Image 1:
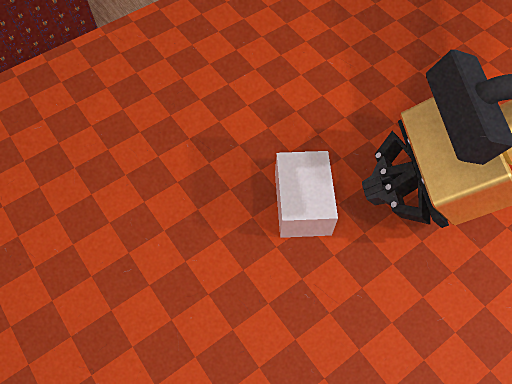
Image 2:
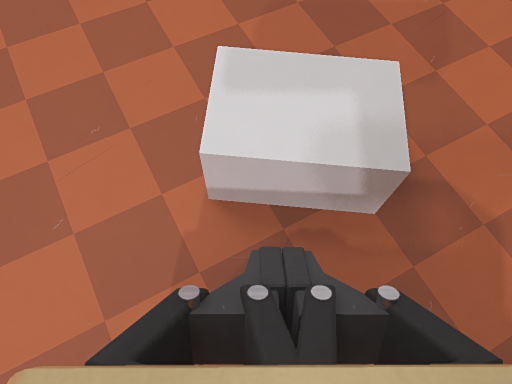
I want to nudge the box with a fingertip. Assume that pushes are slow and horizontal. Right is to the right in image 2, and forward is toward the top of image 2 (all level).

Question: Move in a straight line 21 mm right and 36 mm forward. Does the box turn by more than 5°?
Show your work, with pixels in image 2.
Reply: The push goes from (279, 273) to (342, 164).
In image 2, it goes mostly up.
The center of mass is at (299, 133). Projected to the push's height, it's at (301, 125).
The push's line passes right of the center of mass.
Pushing up, right of the center of mass, turns it counterclockwise.
Answer: Yes.
